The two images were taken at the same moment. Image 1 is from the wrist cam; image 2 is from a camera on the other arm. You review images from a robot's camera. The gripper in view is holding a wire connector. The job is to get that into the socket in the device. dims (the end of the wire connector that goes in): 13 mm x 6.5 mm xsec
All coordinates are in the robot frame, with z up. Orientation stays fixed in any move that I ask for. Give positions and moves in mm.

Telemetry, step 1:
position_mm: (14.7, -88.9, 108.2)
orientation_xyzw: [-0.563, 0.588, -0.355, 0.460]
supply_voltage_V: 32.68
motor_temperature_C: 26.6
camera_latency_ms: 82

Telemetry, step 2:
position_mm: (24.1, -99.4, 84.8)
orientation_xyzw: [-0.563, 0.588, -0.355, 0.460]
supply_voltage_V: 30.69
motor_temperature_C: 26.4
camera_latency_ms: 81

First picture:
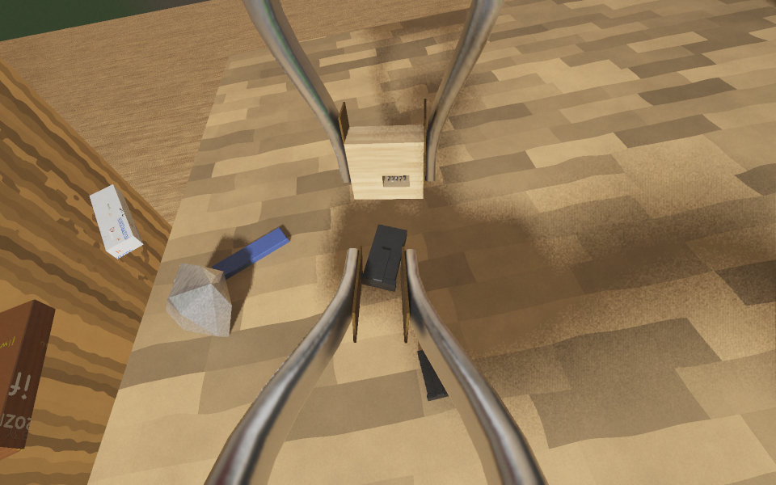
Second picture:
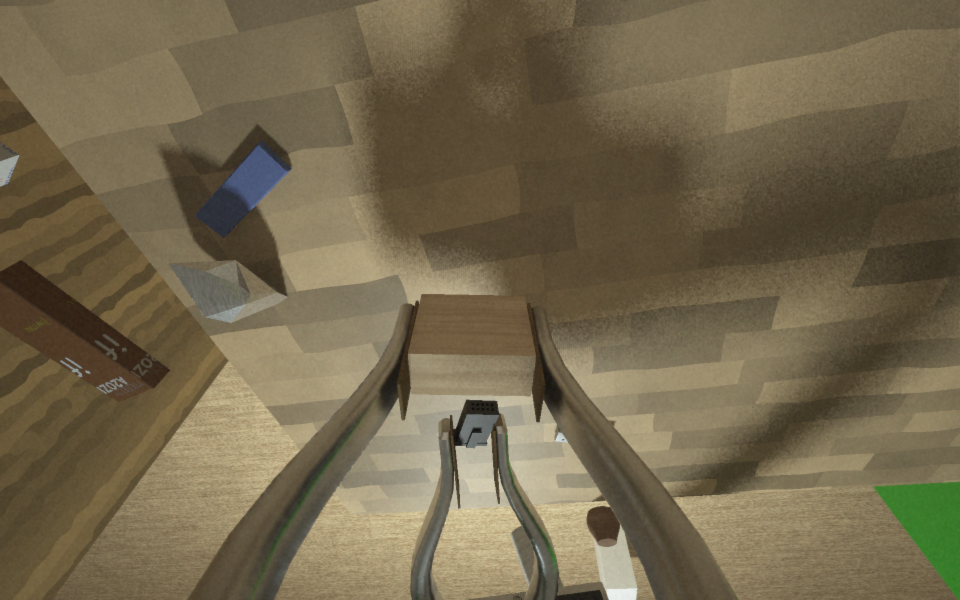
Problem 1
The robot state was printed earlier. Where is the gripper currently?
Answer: (24.1, -99.4, 84.8)
